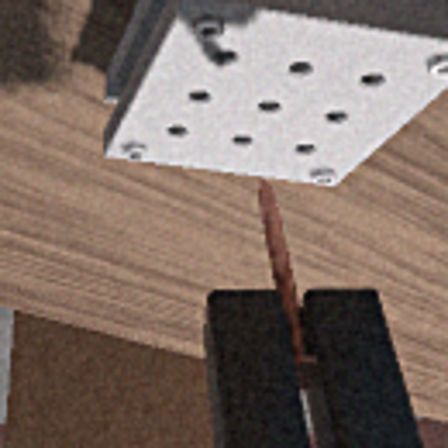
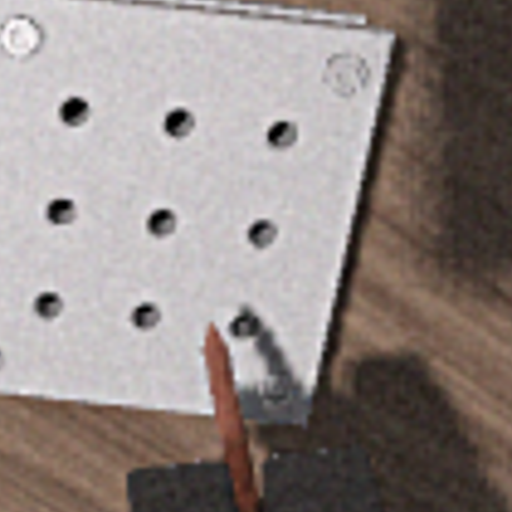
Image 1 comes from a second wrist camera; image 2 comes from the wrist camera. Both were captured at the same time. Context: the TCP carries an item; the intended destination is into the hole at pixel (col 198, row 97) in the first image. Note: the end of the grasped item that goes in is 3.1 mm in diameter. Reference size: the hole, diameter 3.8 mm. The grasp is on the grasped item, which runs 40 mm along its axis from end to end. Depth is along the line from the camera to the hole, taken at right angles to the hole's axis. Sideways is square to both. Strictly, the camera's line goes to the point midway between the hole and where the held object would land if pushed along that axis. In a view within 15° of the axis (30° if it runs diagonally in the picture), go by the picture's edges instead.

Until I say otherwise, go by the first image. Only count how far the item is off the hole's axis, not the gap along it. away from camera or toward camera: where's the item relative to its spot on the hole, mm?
toward camera, 2.6 mm
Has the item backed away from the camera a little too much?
No
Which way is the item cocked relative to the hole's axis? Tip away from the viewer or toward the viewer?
Away
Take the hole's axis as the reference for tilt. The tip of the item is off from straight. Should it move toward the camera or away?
toward
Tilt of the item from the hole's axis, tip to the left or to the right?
Left
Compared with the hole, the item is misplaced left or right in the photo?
Right
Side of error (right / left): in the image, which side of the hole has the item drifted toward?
Right
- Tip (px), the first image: (263, 177)
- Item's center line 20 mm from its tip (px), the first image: (281, 266)
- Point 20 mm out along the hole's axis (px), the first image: (201, 196)
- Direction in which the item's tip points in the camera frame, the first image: [0.00, -0.68, 0.74]
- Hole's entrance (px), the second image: (264, 235)
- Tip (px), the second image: (210, 322)
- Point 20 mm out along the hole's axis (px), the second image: (296, 288)
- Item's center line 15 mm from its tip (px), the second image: (228, 414)
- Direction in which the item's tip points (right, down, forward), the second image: [0.00, -0.68, 0.74]
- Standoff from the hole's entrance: 18.0 mm
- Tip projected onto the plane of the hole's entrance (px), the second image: (190, 272)
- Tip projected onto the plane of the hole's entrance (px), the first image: (257, 87)
